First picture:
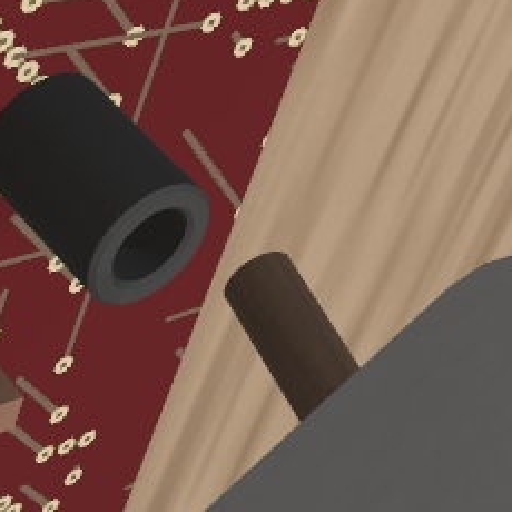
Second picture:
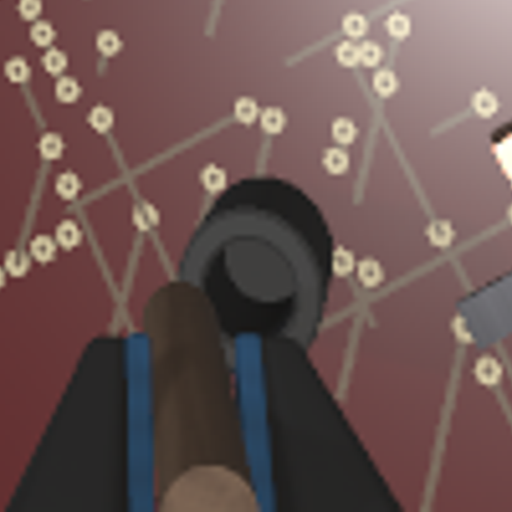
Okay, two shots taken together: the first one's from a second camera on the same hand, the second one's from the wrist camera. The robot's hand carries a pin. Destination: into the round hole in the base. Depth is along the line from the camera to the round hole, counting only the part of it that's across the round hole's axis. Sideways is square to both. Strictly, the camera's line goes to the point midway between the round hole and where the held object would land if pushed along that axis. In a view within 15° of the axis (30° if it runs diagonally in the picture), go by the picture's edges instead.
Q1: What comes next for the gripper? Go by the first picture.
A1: Swing the pin's back end 11° right, pivoting on its tip. Move the pin 3.7 mm left and 1.3 mm away from the camera. Then guide it straight in.

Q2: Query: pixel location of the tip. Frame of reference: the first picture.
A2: (257, 277)

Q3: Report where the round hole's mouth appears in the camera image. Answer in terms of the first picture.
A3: (153, 248)

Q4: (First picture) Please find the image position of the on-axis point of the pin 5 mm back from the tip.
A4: (292, 334)

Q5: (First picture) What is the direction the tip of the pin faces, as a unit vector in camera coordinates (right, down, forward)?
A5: [-0.48, -0.63, 0.61]

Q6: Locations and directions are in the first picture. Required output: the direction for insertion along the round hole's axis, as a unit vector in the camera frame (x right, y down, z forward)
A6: [-0.64, -0.52, 0.57]

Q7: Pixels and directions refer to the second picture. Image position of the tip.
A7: (179, 324)

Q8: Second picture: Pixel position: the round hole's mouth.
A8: (249, 292)

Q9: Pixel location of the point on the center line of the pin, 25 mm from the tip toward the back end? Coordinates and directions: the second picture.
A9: (204, 482)

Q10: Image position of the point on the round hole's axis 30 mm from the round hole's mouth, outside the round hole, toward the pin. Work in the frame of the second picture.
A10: (196, 418)

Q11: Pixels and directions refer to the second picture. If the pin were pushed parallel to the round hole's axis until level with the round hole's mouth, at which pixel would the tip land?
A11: (195, 295)

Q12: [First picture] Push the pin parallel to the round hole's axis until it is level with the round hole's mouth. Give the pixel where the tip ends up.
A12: (183, 203)

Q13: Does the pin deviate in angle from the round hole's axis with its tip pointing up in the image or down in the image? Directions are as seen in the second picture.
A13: up

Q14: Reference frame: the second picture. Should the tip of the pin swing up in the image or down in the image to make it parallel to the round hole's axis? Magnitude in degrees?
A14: down, 4°
